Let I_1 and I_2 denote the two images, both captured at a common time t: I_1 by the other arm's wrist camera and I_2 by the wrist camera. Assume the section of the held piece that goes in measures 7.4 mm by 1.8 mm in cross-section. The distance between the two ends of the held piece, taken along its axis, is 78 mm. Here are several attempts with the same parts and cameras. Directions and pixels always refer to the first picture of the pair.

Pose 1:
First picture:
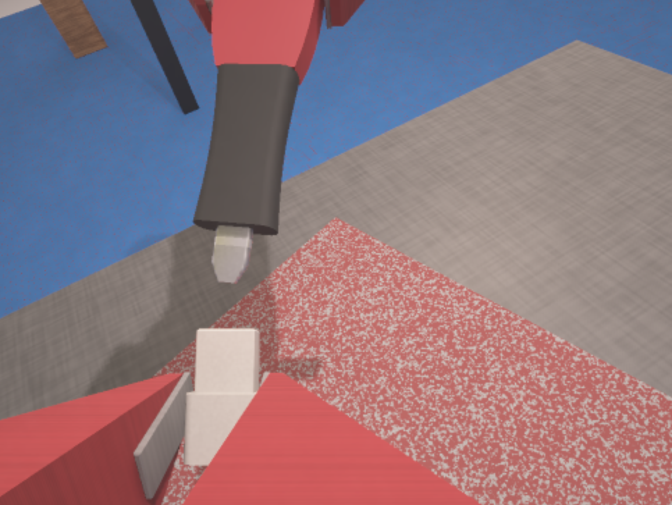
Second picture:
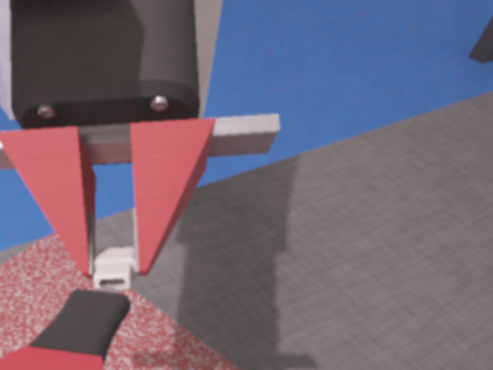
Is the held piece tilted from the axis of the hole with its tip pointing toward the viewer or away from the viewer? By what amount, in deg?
away, 2°
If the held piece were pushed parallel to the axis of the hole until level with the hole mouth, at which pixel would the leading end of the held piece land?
(226, 329)
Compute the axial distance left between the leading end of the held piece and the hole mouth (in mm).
9 mm

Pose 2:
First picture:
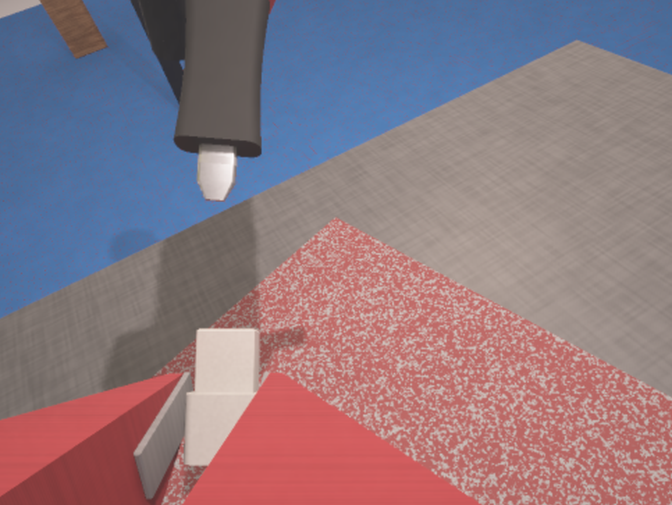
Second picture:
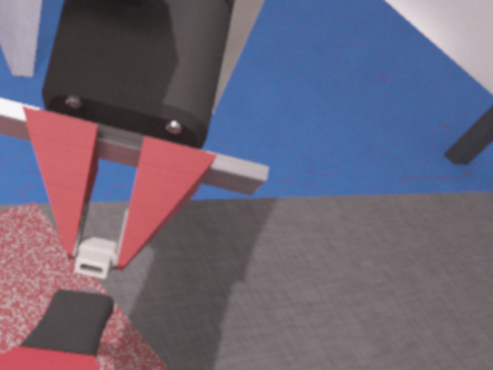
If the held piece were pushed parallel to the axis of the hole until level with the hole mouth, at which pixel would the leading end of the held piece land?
(211, 328)
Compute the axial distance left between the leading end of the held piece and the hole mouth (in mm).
25 mm

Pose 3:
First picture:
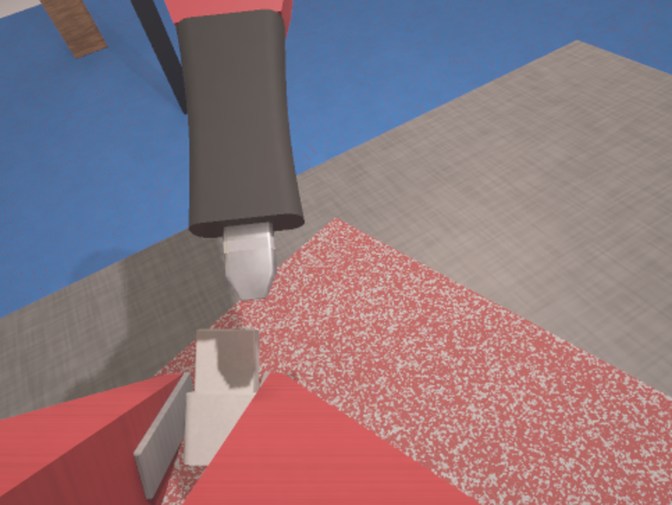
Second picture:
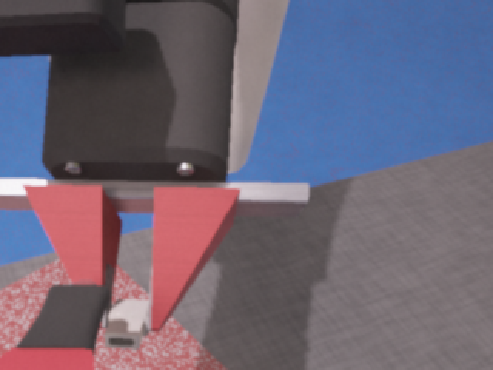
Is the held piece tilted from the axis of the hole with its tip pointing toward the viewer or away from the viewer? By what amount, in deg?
toward, 3°
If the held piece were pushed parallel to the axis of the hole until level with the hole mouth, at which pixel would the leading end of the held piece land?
(253, 321)
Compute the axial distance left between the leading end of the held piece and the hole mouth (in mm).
3 mm

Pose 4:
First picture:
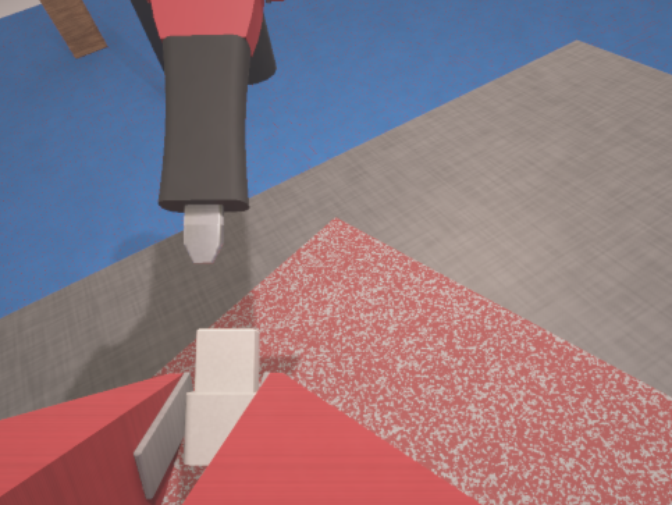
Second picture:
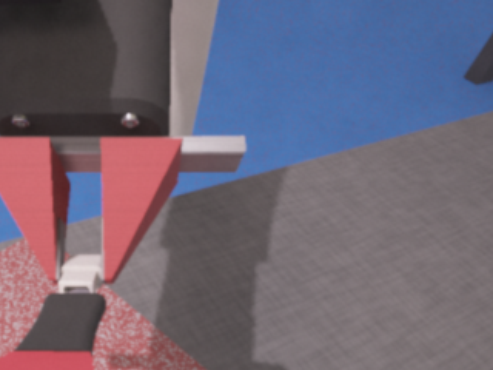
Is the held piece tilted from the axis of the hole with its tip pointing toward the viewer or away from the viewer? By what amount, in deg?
away, 1°
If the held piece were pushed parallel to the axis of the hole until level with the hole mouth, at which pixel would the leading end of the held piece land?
(201, 328)
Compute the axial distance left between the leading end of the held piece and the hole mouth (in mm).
12 mm

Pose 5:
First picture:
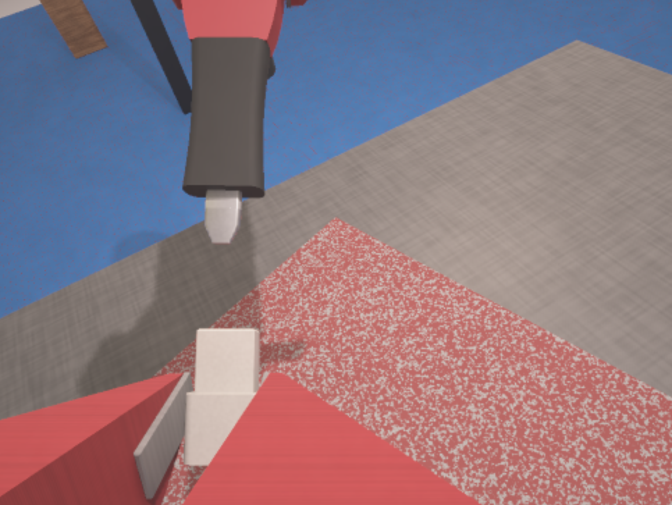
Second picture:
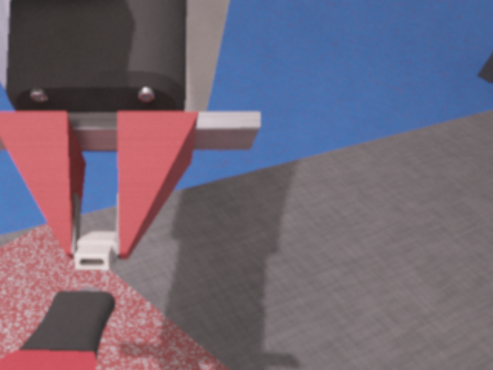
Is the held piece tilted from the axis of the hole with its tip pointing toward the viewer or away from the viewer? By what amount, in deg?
0°
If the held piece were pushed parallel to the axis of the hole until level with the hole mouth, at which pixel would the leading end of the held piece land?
(219, 330)
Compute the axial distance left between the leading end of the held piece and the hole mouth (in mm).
18 mm

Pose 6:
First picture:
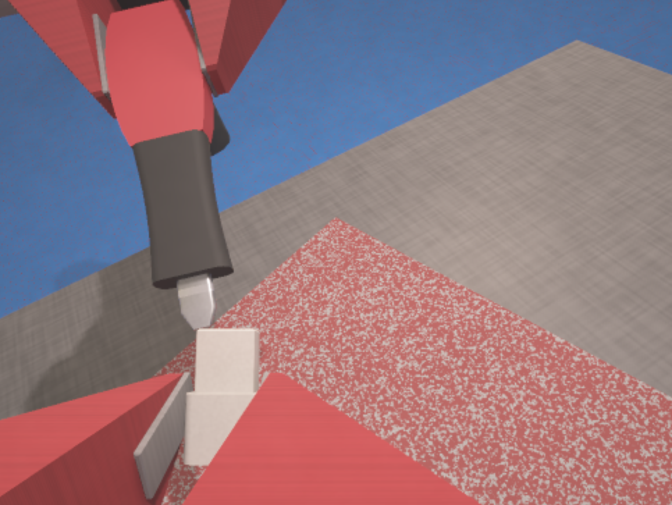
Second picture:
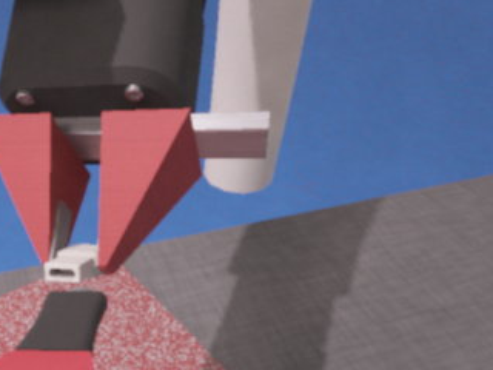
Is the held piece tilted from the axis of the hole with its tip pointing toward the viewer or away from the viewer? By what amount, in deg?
toward, 9°
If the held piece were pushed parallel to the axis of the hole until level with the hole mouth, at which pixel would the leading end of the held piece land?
(202, 330)
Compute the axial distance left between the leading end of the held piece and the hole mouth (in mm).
1 mm
